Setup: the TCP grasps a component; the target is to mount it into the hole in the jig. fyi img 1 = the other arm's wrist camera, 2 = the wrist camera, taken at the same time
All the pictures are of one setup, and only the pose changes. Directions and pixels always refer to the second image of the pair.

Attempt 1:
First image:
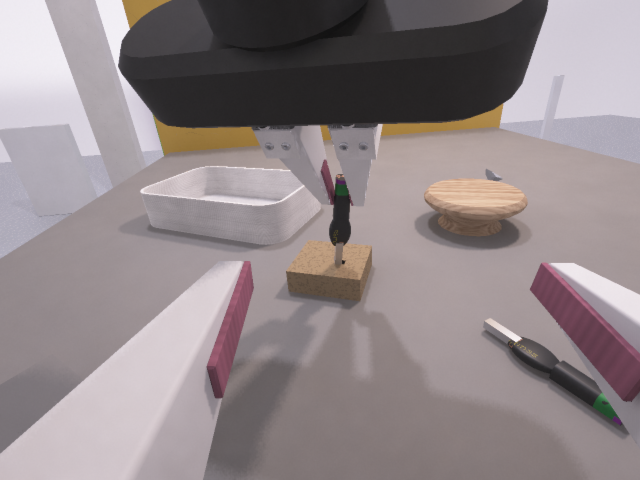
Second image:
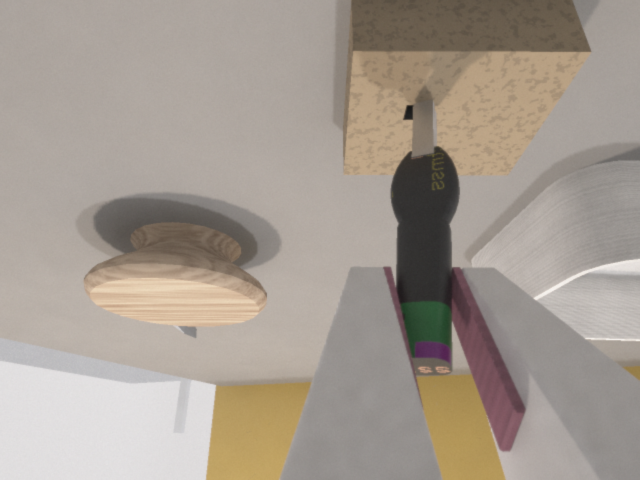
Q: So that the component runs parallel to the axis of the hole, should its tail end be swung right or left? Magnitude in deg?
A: 5° right

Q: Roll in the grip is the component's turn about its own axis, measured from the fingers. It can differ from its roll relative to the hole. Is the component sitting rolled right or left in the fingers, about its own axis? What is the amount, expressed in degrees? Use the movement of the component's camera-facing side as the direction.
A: 22° left

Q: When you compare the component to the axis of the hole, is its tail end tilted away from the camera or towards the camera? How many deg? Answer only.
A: 11° towards

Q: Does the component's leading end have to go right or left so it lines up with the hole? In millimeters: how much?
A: 2.5 mm left

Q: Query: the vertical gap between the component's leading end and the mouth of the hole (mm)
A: 1.3

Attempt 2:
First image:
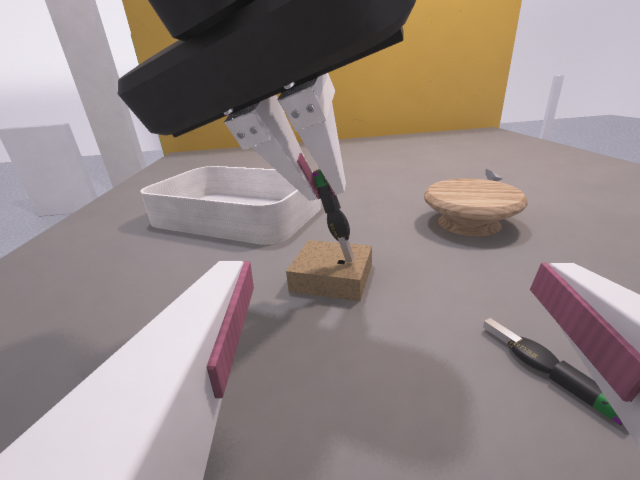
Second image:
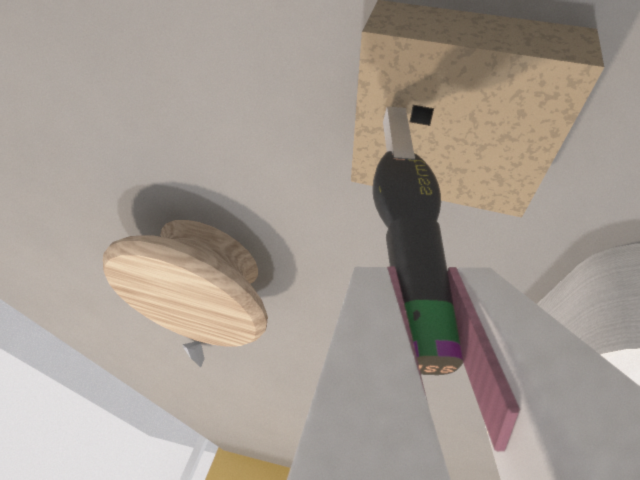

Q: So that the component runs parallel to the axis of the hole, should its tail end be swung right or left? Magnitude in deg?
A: 16° left

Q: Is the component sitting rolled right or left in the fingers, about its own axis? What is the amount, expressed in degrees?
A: 6° right

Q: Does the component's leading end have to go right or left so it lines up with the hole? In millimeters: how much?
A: 6.7 mm right

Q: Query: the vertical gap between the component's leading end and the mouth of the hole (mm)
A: 2.6

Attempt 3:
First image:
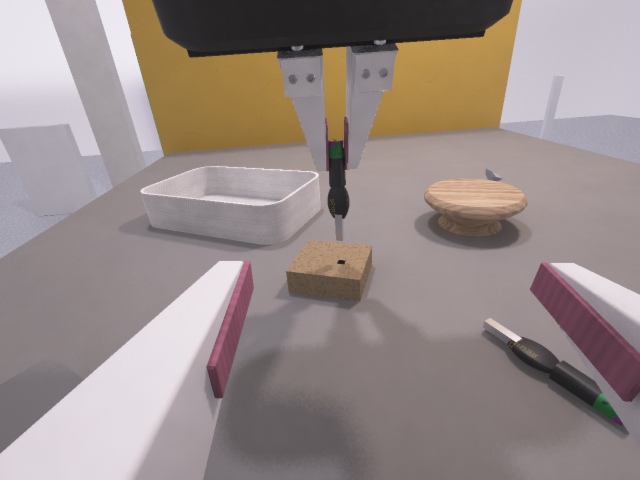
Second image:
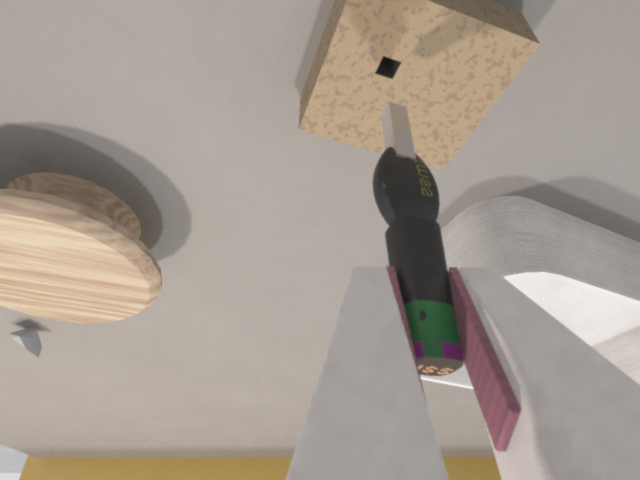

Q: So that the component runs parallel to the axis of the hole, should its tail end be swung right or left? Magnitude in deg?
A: 0°

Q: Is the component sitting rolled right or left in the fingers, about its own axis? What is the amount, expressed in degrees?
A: 17° right

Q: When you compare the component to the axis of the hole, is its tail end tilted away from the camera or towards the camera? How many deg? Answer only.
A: 1° away

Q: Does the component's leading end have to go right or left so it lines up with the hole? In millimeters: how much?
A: 0.4 mm right

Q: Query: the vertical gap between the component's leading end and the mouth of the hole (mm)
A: 17.0

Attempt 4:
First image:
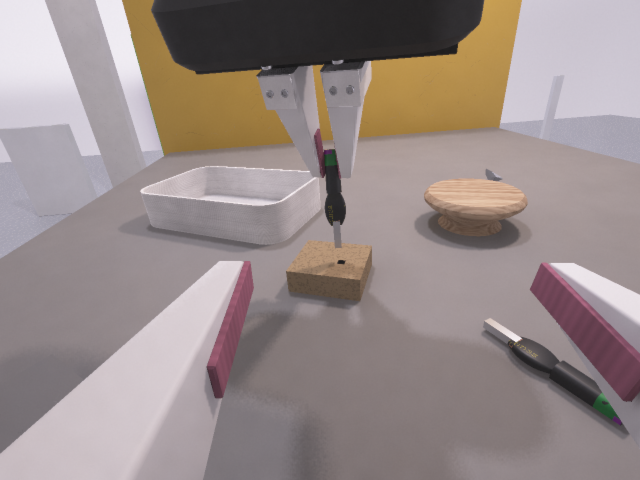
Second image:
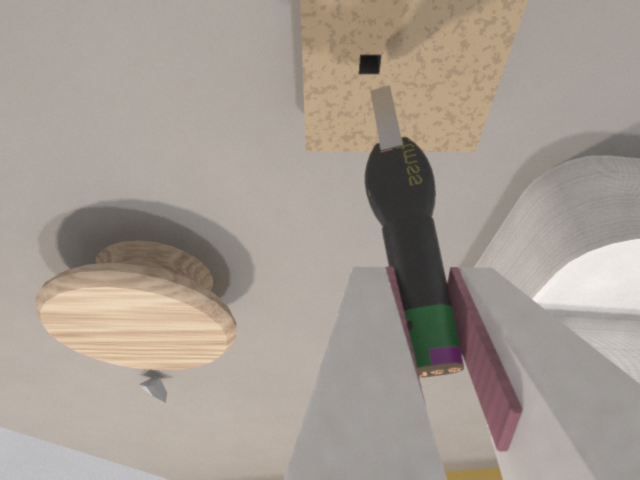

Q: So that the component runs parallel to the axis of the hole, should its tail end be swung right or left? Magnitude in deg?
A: 2° left

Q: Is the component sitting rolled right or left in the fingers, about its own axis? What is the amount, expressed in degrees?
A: 17° left

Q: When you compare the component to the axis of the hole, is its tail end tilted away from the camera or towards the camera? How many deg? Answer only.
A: 9° away

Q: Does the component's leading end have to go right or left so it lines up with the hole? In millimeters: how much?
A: 1.9 mm left

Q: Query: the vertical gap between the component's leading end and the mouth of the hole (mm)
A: 10.9

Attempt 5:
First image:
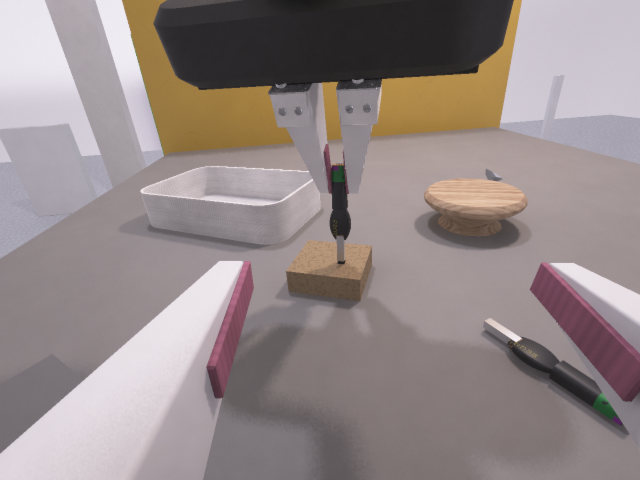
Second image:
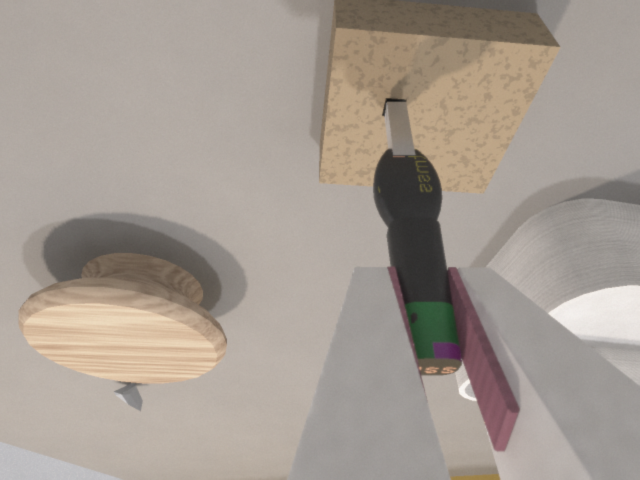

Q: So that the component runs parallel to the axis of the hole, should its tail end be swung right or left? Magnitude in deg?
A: 1° right

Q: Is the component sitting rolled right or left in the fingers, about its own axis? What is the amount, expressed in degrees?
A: 0°

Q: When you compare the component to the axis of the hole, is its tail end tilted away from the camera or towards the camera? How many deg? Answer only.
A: 3° away

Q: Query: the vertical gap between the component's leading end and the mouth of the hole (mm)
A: 2.7

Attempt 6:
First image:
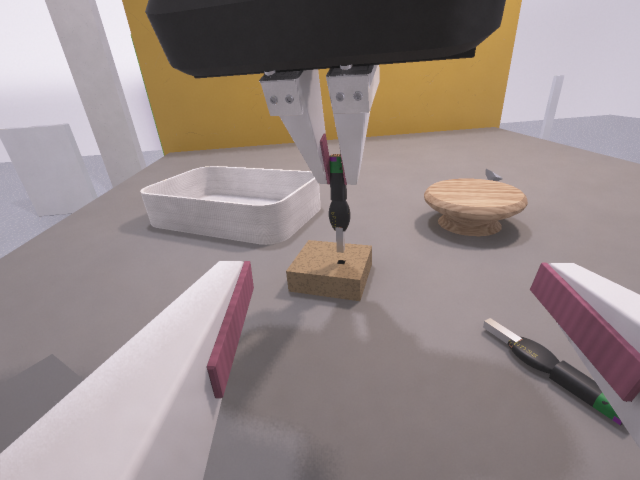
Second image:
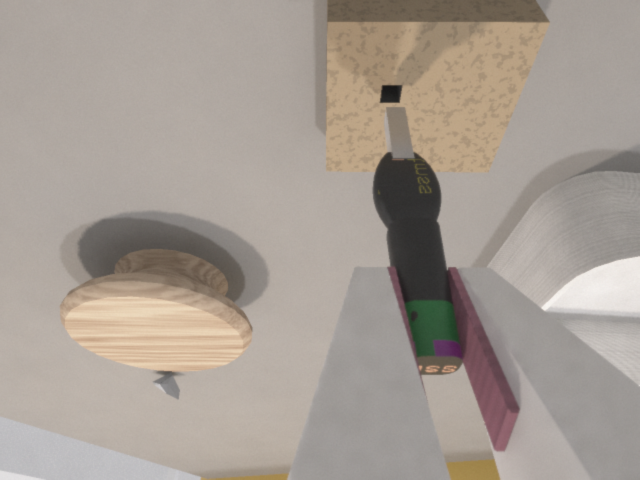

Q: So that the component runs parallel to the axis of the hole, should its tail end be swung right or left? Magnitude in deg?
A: 0°

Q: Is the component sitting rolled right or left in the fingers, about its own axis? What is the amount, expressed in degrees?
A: 0°

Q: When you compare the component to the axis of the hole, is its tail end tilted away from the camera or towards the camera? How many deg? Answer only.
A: 0°

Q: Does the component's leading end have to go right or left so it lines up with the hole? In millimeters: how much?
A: 0.0 mm

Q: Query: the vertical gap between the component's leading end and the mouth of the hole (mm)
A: 8.8
